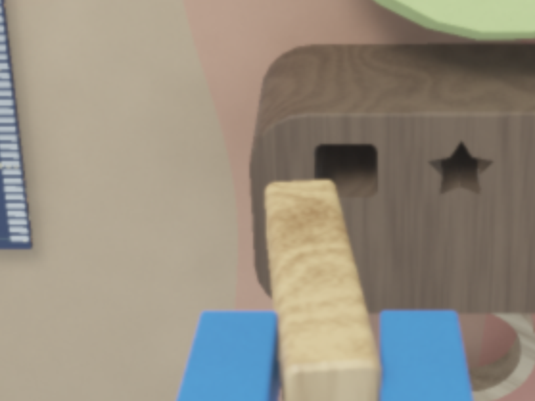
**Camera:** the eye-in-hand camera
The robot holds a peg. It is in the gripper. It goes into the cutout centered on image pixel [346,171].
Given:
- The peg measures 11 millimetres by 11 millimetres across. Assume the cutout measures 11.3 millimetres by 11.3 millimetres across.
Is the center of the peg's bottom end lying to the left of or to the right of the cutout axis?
left

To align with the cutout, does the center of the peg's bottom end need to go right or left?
right

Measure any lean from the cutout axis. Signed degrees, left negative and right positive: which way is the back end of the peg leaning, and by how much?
+5.7°

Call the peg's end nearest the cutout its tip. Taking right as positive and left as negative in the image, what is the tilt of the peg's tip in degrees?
-5.7°

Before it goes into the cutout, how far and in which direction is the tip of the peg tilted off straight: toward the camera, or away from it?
12.8° away from the camera

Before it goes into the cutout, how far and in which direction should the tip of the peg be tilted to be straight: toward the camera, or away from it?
12.8° toward the camera

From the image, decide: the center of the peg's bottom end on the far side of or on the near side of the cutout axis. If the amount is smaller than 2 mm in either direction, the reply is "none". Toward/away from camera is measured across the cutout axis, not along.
near side

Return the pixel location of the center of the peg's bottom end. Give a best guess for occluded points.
[301, 212]

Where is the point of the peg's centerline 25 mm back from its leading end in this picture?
[312, 277]

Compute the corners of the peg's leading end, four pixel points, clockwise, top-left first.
[269, 185], [331, 182], [332, 240], [271, 243]

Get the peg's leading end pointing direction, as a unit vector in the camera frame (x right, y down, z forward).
[-0.11, -0.24, 0.96]

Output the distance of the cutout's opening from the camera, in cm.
23.5 cm

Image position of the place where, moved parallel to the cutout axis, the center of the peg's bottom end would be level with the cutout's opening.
[308, 126]
